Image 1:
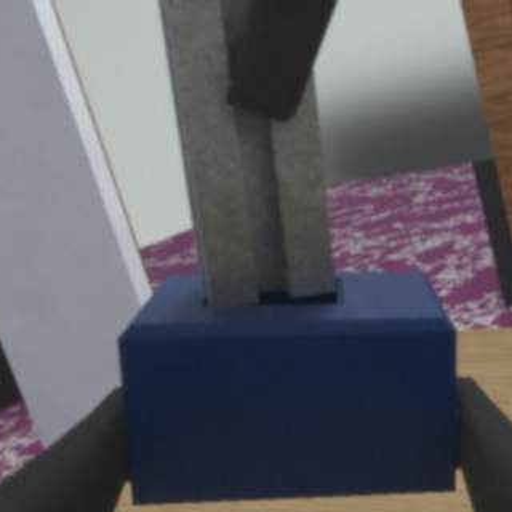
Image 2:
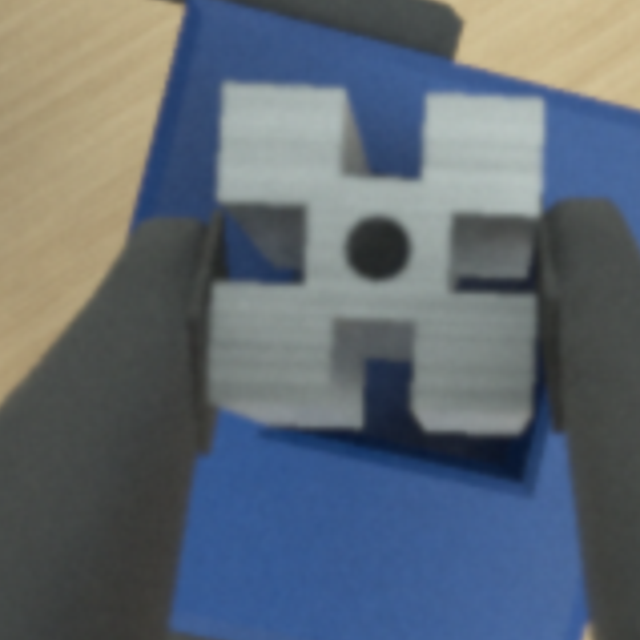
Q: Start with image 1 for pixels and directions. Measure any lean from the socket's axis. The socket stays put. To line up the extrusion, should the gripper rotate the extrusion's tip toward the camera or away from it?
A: Rotate the tip 5° toward the camera.
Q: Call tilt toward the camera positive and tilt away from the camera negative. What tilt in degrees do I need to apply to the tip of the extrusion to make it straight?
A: +5°
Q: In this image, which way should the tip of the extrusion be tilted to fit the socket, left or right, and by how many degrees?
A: Left, 4 degrees
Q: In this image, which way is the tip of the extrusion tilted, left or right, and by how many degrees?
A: Right, 4 degrees
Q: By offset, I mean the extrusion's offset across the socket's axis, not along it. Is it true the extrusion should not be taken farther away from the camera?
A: No
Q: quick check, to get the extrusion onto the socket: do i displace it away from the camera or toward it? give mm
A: away from the camera, 3 mm
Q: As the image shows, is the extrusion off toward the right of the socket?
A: No
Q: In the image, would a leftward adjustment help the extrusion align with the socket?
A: No
